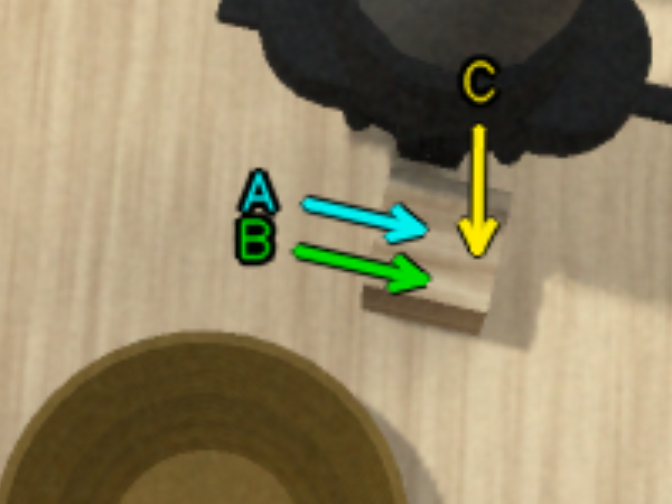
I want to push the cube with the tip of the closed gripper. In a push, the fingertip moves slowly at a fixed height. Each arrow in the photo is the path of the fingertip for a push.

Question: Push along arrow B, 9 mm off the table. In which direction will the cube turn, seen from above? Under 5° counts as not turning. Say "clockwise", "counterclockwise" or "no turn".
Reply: counterclockwise
